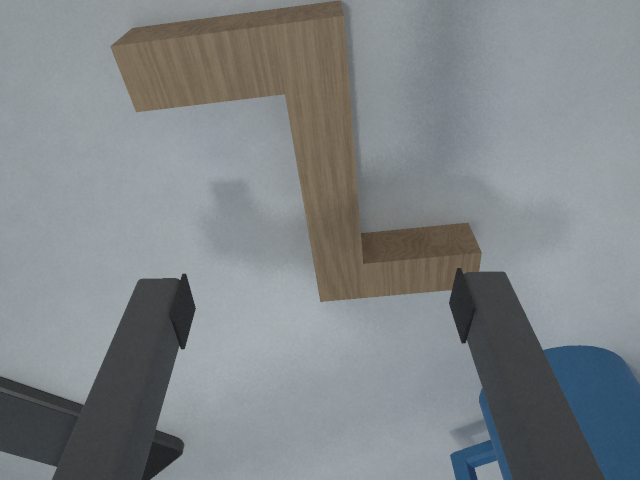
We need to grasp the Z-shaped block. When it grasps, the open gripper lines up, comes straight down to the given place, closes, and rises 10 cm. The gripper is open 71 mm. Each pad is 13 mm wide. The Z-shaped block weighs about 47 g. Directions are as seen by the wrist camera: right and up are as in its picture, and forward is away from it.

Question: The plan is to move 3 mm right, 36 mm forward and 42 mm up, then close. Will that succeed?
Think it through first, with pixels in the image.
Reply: Open fingertips: (227, 160) and (429, 155)
Their height above the table: 12 mm
Way in: clear.
The fingers overlap it by 8 mm from their tips.
Width at the pads: 20 mm
Once gripped, the pads press on it about 5° from head-on.
Weight: about 47 g
Center of mass: (328, 176), 8 mm horizontally from the middle of where it's gripped
The pads can hold that.
Answer: Yes.
